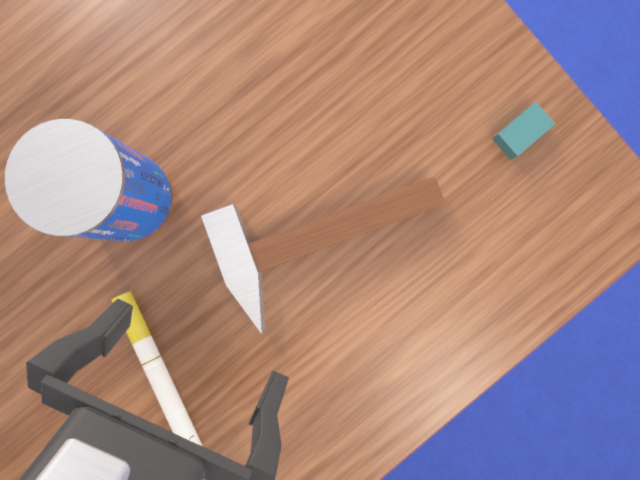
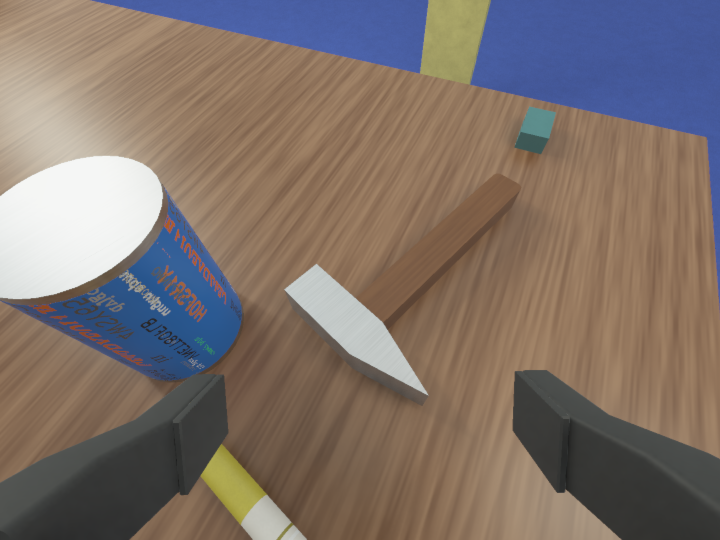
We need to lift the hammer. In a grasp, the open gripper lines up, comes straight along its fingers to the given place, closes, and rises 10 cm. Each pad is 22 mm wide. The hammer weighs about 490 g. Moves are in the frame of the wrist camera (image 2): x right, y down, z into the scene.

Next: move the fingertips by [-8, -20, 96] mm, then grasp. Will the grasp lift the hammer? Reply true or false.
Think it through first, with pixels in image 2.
Open fingertips: [273, 314] and [433, 311]
Their height above the table: 15 mm
Way in: clear.
The fingers overlap it by 25 mm from their tips.
They meet a corner or a slope.
That's too steep for friction to hold.
Answer: false
